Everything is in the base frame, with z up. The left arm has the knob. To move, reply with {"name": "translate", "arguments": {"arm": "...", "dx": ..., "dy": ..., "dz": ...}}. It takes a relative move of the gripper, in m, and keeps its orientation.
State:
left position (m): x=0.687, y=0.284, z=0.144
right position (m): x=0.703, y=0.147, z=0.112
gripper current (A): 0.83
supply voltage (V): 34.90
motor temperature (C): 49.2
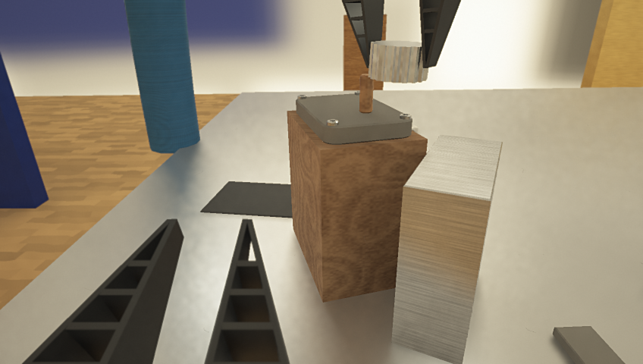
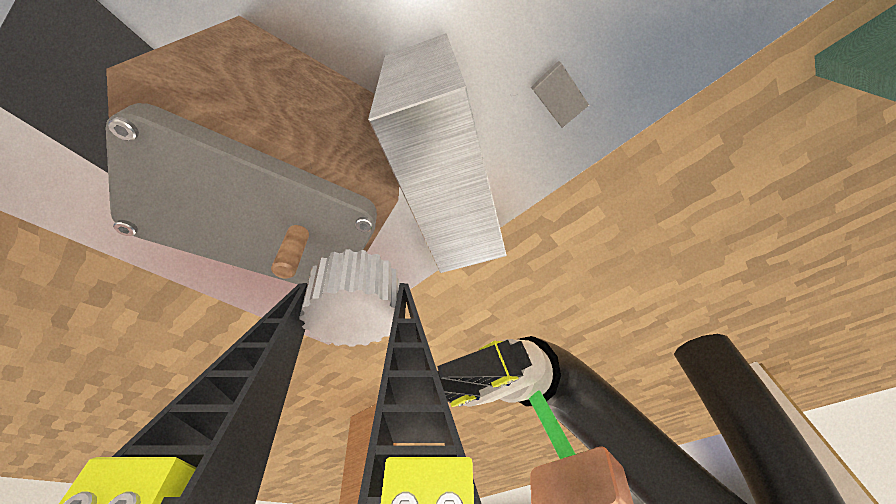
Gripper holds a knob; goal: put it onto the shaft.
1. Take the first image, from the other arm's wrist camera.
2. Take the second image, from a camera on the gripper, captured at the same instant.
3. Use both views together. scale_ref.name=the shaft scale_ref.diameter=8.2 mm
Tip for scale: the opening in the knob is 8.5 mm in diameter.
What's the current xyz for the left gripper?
x=0.687, y=0.284, z=0.144
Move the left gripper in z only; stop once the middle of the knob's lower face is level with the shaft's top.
{"name": "translate", "arguments": {"arm": "left", "dx": 0.000, "dy": 0.000, "dz": -0.001}}
